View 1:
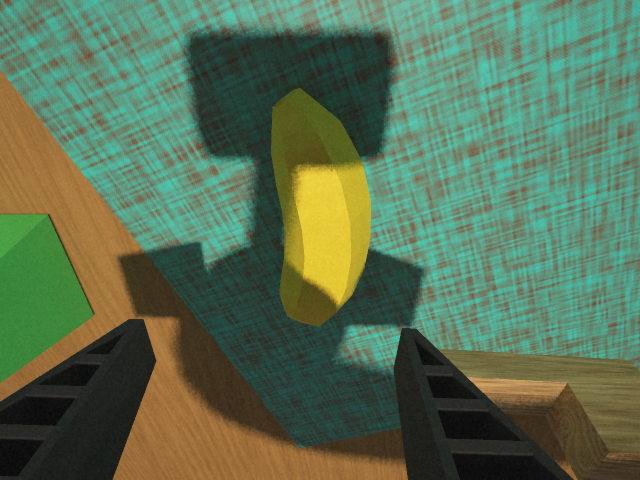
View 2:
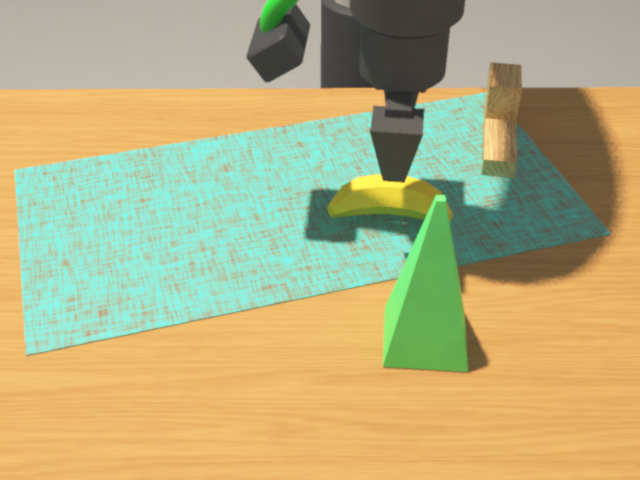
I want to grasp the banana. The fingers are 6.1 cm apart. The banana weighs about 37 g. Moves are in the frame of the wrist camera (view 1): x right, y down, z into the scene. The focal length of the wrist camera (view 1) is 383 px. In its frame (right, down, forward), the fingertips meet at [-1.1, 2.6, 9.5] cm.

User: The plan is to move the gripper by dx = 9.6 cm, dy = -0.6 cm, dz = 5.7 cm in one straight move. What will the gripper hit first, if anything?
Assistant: Nothing

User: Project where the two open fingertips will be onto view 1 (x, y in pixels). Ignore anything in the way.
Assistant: [457, 286] and [610, 291]

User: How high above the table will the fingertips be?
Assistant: 0.7 cm

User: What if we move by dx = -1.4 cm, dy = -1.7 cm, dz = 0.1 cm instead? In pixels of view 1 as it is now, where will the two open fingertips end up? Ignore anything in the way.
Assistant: [96, 271] and [340, 280]

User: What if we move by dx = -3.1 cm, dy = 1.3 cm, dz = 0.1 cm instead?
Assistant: [28, 390] and [274, 398]
